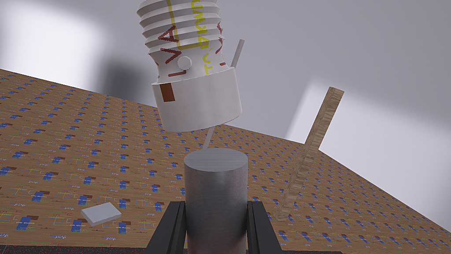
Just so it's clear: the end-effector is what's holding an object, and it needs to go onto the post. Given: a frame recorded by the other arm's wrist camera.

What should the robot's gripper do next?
Swing the object's rear end 11° right, pivoting on its leading end. Move the object 5.0 mm right and 5.4 mm closer to the camera. Then guide it straight on.
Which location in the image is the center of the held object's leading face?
[202, 119]
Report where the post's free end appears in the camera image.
[216, 158]
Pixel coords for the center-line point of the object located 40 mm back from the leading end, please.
[179, 14]
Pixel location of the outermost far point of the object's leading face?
[203, 110]
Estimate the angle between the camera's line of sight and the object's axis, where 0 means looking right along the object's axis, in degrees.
77°
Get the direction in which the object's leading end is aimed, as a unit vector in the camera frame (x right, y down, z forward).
[0.19, 0.94, 0.27]
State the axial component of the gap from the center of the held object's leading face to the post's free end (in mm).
15.0 mm
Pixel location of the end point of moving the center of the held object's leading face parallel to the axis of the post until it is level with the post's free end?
[203, 153]
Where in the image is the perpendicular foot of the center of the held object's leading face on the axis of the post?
[215, 121]
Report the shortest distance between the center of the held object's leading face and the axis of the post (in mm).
7.4 mm
